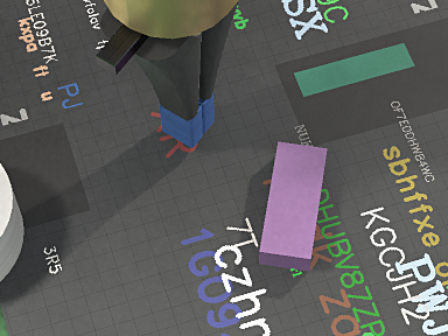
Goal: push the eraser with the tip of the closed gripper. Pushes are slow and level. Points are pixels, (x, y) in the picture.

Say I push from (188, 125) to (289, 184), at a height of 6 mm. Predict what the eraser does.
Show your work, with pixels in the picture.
In the picture, it goes mostly right.
The center of mass is at (293, 205).
The push's line passes above the center of mass.
Pushing right, above the center of mass, turns it clockwise.
Answer: It slides, and turns clockwise by about 30° (seen from above).
